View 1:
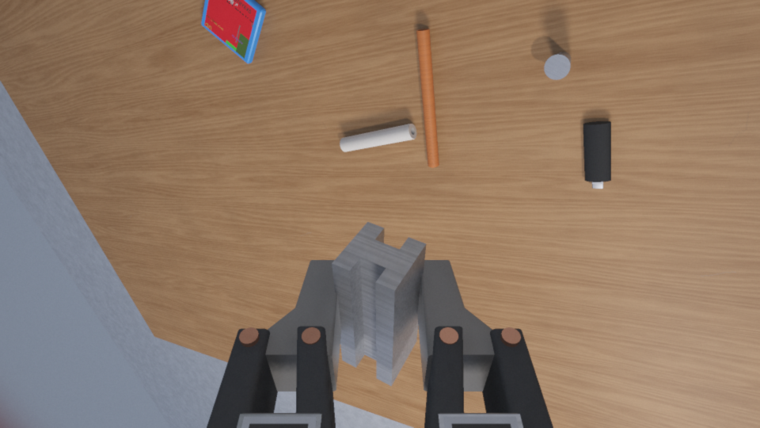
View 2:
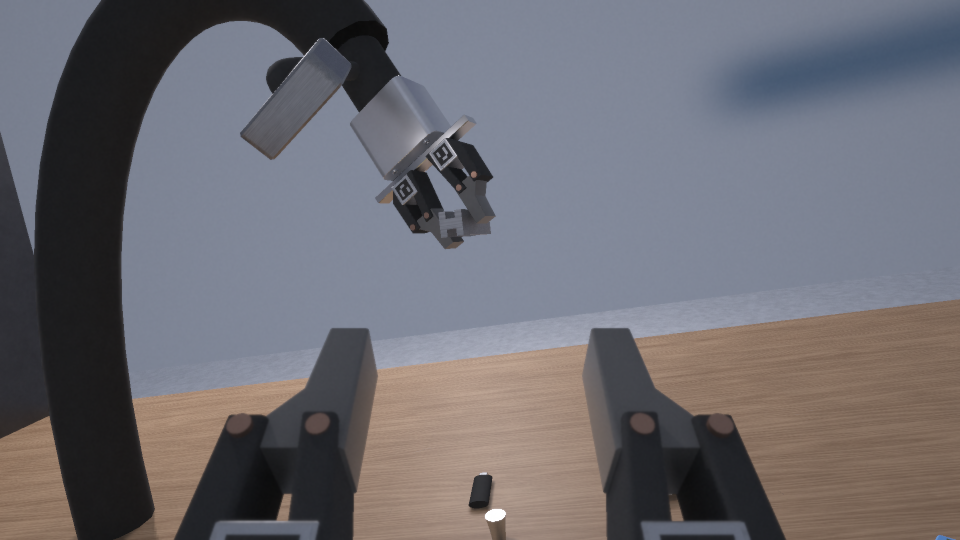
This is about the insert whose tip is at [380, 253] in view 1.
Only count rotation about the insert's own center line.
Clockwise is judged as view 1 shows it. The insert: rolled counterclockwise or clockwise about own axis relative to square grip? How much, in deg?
clockwise, 29°

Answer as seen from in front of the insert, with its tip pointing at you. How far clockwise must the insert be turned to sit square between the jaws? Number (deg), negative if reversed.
-29

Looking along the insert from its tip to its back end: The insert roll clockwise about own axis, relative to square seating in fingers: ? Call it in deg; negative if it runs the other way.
29

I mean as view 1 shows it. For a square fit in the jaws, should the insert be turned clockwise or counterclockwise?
counterclockwise
